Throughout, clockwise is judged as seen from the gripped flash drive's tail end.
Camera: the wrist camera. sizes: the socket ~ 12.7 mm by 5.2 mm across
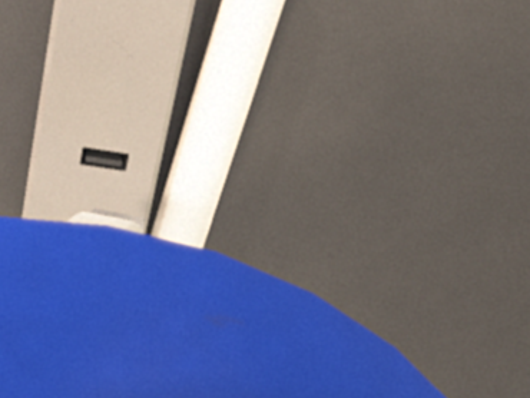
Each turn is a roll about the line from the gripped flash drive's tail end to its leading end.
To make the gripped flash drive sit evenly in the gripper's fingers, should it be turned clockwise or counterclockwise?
counterclockwise
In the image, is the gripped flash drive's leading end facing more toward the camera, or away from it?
away
